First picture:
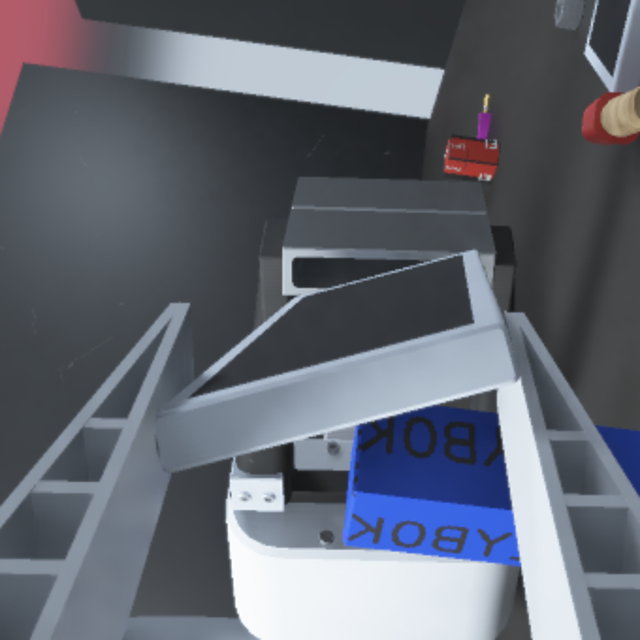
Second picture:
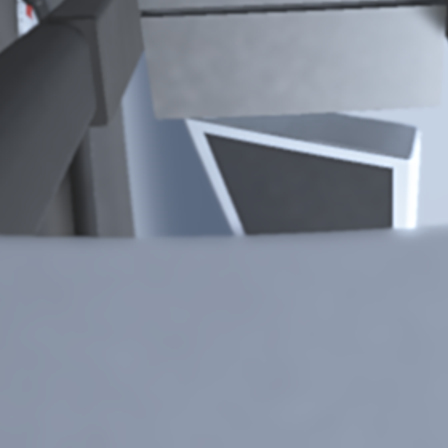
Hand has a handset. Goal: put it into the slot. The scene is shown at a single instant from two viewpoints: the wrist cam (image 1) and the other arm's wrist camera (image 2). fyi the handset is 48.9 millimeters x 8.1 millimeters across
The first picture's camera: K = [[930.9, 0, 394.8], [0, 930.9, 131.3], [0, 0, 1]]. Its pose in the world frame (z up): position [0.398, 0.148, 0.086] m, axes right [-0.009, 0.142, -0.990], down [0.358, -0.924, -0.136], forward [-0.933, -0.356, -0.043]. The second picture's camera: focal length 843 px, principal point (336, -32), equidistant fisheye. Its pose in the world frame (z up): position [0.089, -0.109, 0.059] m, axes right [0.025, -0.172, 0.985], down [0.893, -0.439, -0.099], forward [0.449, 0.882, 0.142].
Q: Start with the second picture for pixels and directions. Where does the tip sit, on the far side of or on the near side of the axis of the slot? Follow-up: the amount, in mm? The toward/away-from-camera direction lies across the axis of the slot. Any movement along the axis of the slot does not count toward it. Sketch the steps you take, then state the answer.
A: The second picture: tip at (298, 121), slot at (297, 94)
The first picture: tip at (388, 288), slot at (388, 275)
Let g be the gap along the axis, d the offset away from the second picture's camera, and s the offset to the right in the second picture
s ≈ 0.0 mm
In the second picture it looks 5.6 mm out along the axis: 0.82 g - 0.57 d = 5.6
In the first picture it looks 3.5 mm out along the axis: 0.5 g - 0.87 d - 0.02 s = 3.5
Solving: g = 6.7 mm, d = -0.2 mm
So: 0.2 mm to the near side

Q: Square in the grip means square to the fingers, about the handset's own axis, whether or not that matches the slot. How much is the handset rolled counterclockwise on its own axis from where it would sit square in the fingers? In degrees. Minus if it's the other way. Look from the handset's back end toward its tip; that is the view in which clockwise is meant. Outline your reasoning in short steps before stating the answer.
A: Across its tip, its midline runs from (189, 100) to (414, 141)
Square in the fingers, that would run from (183, 129) to (415, 111)
So it's rolled about 17° counterclockwise
So: 17

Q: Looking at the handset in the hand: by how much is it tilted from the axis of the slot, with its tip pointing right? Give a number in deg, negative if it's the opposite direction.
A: -4

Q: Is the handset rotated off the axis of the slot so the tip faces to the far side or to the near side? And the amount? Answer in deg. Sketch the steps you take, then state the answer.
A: Tip at (298, 121)
50 mm back along its center line: (317, 216)
If it were straight, that would be at (306, 286)
The difference has a component of 56.8 px to the far side
At about 2.87 px/mm, that's 56.8 / 2.87 = 19.8 mm
Its back end leans asin(19.8 / 50) = 23° that way, so its tip points to the near side
So: 23° to the near side

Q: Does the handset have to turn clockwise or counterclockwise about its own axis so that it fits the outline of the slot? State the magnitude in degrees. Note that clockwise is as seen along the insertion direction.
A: 18° clockwise

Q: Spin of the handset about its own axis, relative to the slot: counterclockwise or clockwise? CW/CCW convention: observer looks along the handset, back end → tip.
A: counterclockwise
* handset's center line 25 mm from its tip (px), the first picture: (381, 302)
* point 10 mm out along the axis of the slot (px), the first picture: (388, 295)
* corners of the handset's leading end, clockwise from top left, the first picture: (294, 299), (475, 251), (482, 277), (301, 326)
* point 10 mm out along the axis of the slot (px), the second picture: (298, 133)
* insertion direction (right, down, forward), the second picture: [-0.01, -0.89, -0.45]
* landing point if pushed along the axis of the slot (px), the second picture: (297, 94)
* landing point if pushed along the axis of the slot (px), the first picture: (388, 275)

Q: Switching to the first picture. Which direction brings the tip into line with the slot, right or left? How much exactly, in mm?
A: 0.0 mm
